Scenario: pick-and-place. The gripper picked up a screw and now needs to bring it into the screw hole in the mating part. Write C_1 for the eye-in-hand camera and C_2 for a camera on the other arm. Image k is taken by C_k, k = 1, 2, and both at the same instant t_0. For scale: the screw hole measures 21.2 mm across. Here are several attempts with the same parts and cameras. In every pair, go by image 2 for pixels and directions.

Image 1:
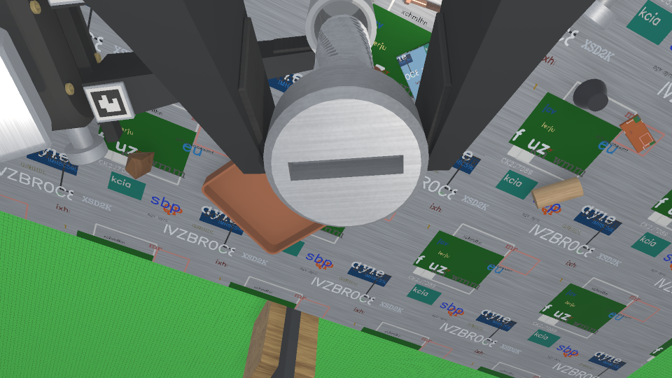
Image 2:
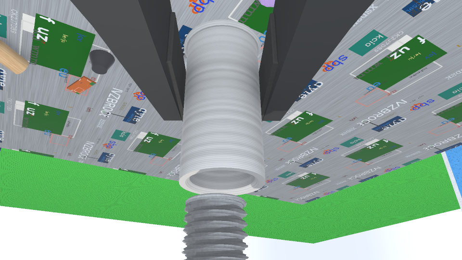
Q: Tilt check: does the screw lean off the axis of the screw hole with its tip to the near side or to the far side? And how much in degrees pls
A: 0 degrees
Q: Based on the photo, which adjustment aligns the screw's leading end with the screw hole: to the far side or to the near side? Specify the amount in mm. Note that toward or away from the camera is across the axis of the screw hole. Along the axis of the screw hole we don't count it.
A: 0.7 mm to the near side
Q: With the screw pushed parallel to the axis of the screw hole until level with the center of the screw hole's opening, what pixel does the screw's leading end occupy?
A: (215, 184)

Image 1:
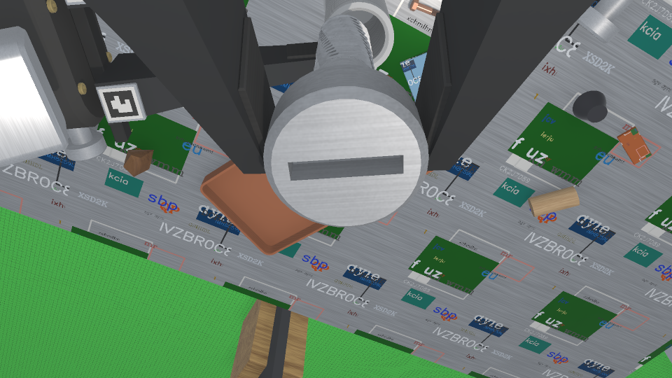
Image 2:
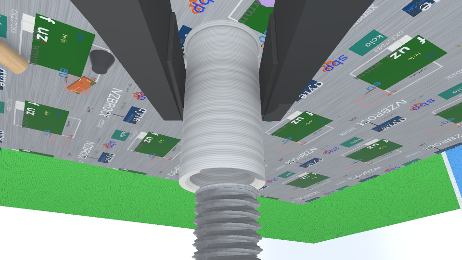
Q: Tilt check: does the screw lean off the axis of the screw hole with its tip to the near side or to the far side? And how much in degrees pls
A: 0 degrees
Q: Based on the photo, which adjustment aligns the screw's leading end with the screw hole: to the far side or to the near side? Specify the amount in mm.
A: 5.8 mm to the far side
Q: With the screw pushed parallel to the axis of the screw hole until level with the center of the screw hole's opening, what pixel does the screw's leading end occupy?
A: (227, 177)

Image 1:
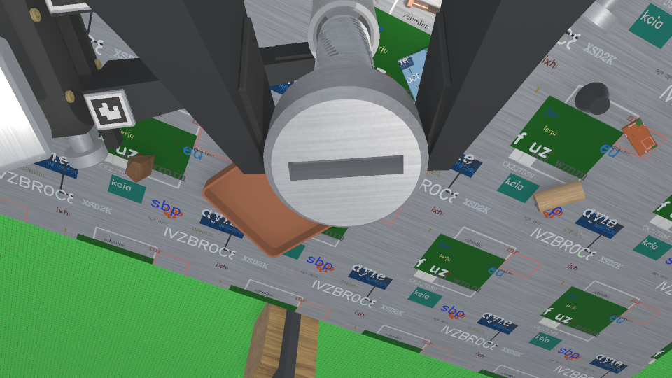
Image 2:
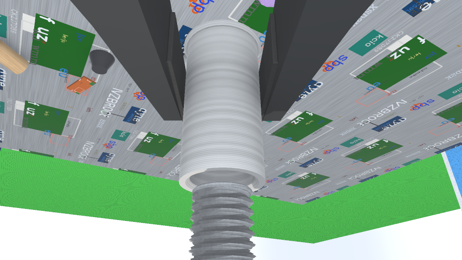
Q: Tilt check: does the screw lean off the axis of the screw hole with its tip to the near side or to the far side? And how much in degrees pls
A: 0 degrees
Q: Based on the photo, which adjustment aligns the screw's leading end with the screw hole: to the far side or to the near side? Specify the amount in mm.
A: 0.0 mm
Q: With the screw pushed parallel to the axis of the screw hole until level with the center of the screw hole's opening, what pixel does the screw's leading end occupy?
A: (222, 183)

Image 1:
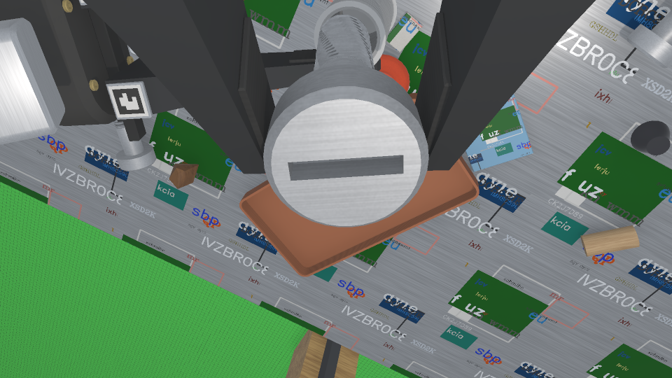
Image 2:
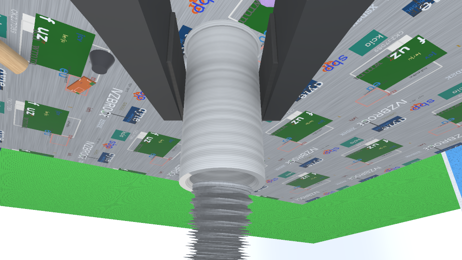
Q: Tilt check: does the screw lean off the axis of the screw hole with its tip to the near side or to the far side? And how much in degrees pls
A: 8 degrees to the near side
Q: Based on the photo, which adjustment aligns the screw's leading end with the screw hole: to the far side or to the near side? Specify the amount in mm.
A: 2.0 mm to the far side
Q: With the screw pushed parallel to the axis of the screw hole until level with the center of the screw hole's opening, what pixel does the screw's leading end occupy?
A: (222, 181)

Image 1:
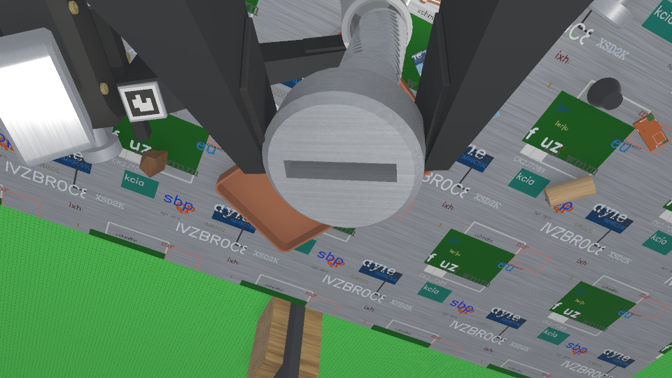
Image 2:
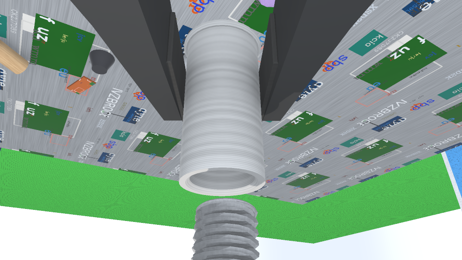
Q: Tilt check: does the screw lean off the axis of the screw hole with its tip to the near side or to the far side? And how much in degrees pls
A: 10 degrees to the far side
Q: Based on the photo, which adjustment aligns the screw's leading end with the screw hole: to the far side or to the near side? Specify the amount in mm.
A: 1.6 mm to the near side
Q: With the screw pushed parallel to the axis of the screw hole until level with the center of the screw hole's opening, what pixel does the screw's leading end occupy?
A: (226, 185)

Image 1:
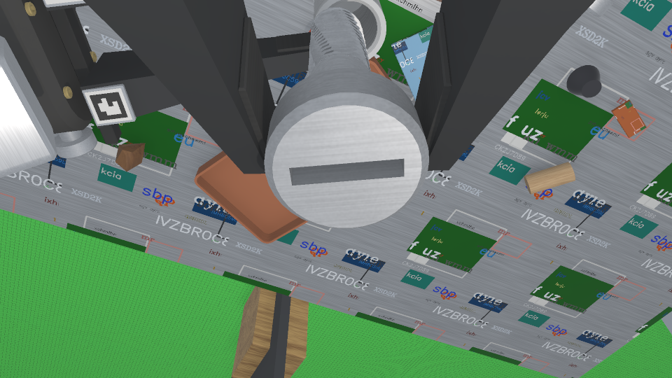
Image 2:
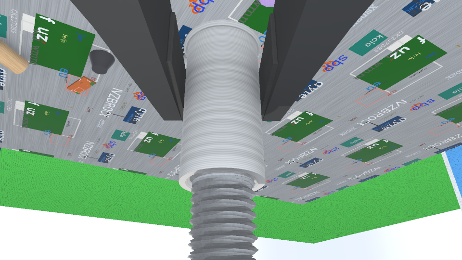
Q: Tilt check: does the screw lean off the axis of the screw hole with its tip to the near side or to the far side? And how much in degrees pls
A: 0 degrees
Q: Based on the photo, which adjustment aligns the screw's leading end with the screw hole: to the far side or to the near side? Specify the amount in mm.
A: 5.2 mm to the far side
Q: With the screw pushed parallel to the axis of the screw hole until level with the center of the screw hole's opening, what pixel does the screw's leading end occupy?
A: (223, 177)
